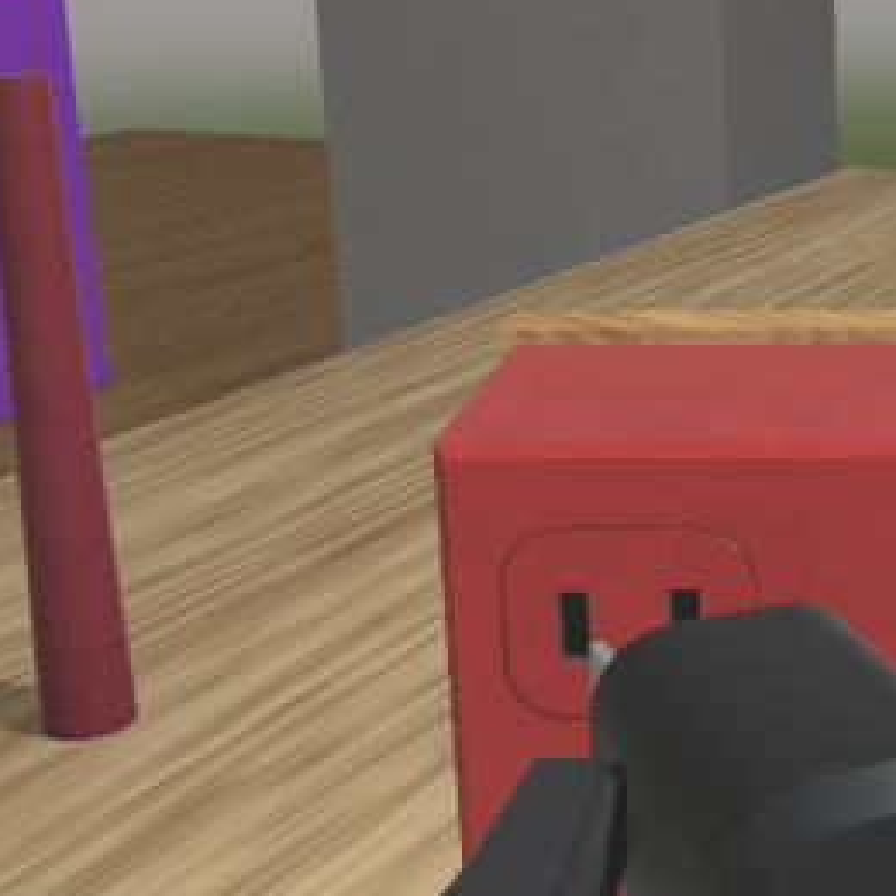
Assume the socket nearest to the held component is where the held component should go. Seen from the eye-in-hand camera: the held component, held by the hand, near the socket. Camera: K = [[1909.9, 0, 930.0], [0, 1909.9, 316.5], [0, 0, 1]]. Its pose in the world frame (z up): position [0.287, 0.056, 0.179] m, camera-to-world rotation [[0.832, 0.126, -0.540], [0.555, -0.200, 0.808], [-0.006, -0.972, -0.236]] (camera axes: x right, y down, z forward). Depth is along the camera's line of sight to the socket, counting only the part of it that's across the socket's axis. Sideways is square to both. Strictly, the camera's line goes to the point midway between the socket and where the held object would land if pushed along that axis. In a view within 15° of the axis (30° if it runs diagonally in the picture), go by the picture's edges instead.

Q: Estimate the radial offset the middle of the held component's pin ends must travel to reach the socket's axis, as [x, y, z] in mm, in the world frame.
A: [-4.9, -3.2, -4.2]
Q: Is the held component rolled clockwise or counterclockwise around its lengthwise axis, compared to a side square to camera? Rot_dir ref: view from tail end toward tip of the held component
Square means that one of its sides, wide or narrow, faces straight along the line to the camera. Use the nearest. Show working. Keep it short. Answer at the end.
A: Across its tip, its midline runs from (589, 670) to (720, 645)
Square to the camera, that would run from (602, 704) to (708, 612)
So it's rolled about 34° clockwise
=> Clockwise
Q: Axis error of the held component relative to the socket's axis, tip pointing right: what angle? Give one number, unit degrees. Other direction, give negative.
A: -25
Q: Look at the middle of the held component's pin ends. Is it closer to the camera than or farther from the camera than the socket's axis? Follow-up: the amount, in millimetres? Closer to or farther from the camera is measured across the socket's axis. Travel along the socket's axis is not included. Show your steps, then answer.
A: Tip at (655, 658), socket at (629, 624)
Gap along the axis ≈ 18.9 mm
Pushed straight in, it lands at (679, 589)
Its miss has a component of 48.8 px closer to the camera
Scale that way ≈ 8.18 px/mm
Offset = 48.8 / 8.18 = 6.0 mm
=> Closer, 6.0 mm
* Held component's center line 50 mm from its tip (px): (853, 889)
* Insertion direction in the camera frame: [0.00, -0.24, 0.97]
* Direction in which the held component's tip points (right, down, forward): [-0.45, -0.22, 0.87]
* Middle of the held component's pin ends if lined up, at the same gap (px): (601, 695)
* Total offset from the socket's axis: 7.2 mm
